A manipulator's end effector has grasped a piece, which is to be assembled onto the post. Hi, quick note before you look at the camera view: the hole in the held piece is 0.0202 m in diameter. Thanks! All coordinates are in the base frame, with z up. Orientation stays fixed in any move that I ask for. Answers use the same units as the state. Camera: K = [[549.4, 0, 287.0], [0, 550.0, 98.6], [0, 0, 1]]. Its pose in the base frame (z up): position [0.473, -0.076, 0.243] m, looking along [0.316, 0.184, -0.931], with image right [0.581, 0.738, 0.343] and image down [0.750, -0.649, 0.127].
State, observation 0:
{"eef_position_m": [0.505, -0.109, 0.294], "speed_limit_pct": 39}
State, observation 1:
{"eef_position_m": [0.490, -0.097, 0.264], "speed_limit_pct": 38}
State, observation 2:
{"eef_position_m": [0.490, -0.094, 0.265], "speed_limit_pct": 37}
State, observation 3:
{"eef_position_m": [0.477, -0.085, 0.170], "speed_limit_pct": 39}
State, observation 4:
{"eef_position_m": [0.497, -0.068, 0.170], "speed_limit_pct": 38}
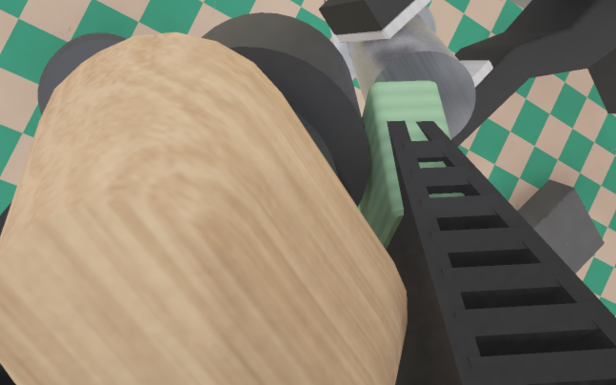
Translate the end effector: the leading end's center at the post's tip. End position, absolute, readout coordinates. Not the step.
[0.514, -0.047, 0.175]
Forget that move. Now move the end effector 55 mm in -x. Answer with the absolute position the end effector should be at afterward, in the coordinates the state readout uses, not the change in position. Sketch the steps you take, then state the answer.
Now at [0.497, -0.068, 0.170]
Move by [-0.055, 0.000, 0.000]
x: 0.497 - 0.055 = 0.442
y: -0.068 + 0.000 = -0.068
z: 0.170 + 0.000 = 0.170
Final answer: [0.442, -0.068, 0.170]
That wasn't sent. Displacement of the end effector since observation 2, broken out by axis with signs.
[0.007, 0.026, -0.095]
